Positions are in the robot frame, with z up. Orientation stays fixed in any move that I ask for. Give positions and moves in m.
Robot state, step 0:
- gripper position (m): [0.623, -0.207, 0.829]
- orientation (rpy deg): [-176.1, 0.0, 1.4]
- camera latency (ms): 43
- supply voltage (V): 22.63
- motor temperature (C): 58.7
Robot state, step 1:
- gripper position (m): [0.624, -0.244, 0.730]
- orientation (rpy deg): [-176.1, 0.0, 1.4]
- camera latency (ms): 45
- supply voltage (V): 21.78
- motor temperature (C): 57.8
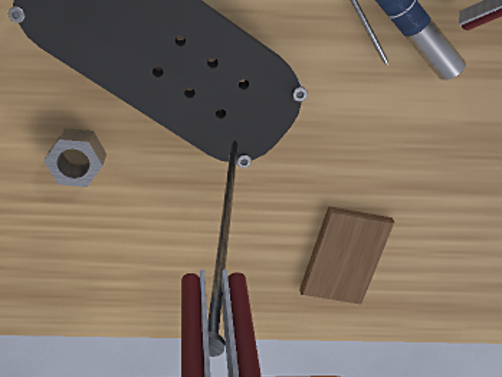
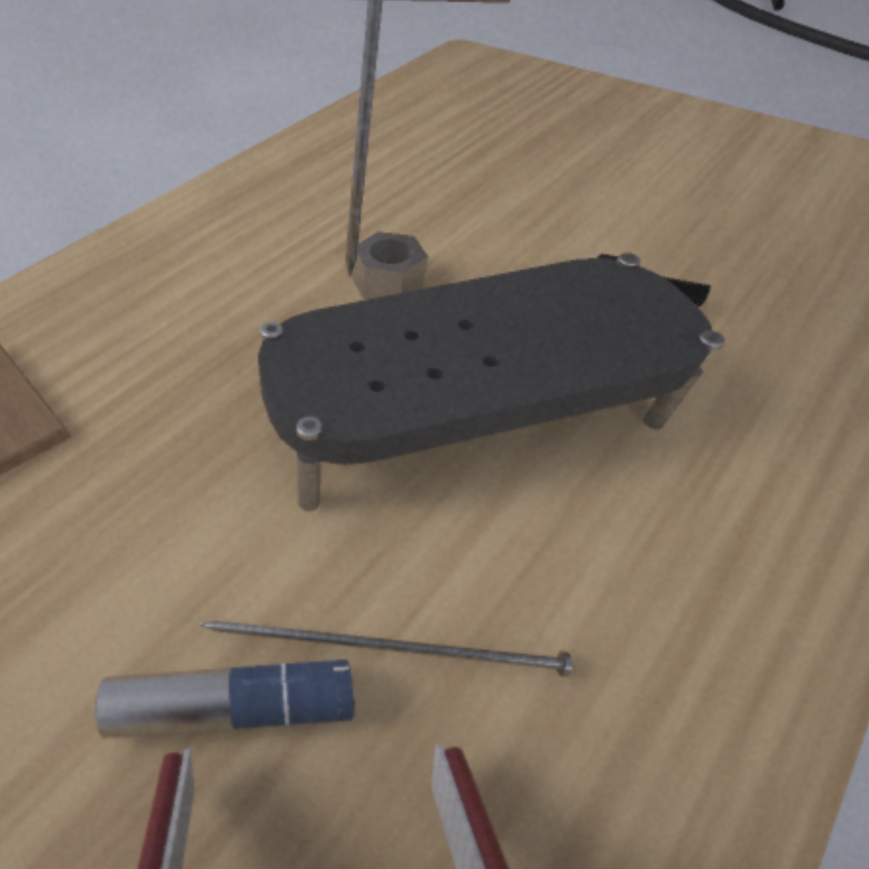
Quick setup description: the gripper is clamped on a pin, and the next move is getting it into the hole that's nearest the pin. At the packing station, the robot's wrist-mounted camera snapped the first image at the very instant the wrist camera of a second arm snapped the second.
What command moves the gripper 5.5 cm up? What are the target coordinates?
[0.624, -0.244, 0.785]
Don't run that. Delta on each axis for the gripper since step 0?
[0.001, -0.037, -0.099]
